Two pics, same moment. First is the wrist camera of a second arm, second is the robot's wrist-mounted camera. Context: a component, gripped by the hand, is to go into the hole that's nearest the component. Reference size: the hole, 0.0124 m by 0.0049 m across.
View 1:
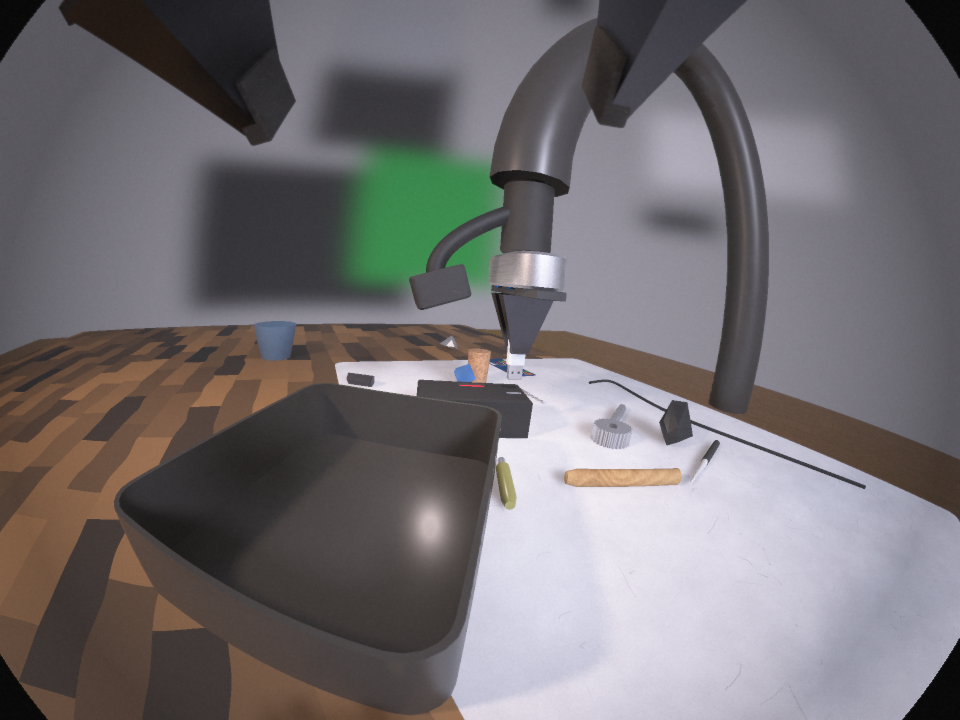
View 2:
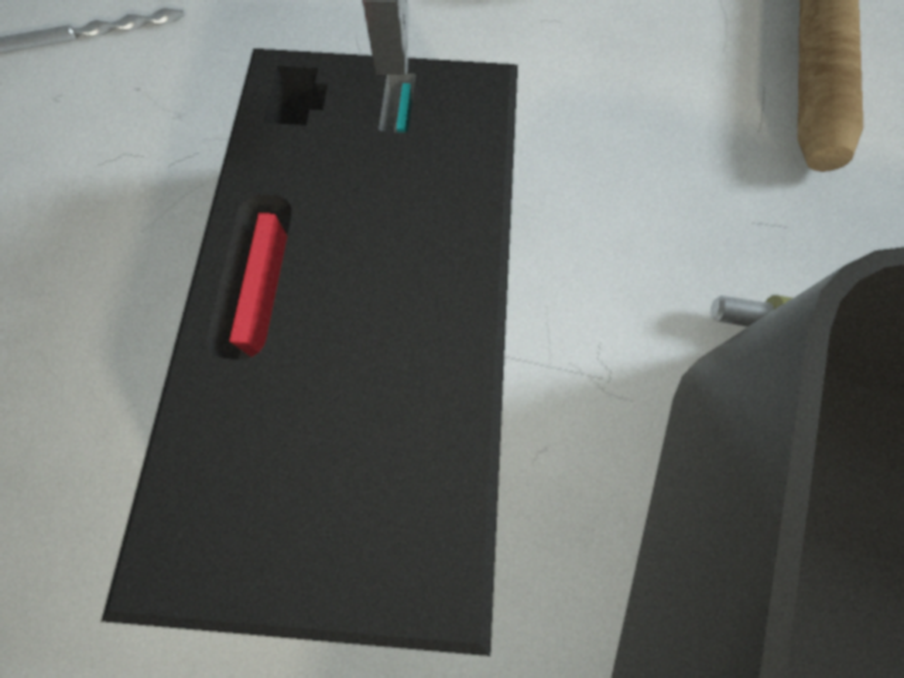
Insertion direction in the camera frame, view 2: [0.00, 0.32, 0.95]
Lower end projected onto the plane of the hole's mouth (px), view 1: (512, 393)
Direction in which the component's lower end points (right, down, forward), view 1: [-0.06, 0.97, 0.22]
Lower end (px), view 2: (392, 42)
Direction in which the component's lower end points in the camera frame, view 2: [0.00, 0.30, 0.96]

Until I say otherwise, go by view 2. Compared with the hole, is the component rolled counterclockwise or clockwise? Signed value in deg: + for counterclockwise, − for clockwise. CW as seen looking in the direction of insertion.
+4

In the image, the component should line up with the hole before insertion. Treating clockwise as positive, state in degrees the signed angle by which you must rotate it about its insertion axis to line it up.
+4°

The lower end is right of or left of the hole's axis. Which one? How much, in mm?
Right, 0.3 mm
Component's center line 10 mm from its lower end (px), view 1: (515, 366)
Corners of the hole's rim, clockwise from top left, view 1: (505, 391), (520, 392), (521, 394), (507, 393)
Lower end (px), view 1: (514, 378)
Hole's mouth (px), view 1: (513, 392)

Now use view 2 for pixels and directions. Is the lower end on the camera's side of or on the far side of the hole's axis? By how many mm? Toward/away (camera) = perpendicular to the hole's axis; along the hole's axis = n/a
Camera's side, 1.4 mm

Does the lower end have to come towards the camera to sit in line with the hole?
No
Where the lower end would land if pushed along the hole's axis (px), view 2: (400, 108)
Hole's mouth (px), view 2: (397, 101)
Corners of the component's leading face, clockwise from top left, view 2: (378, 10), (409, 10), (407, 76), (375, 76)
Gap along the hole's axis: 12.6 mm
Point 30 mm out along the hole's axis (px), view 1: (517, 358)
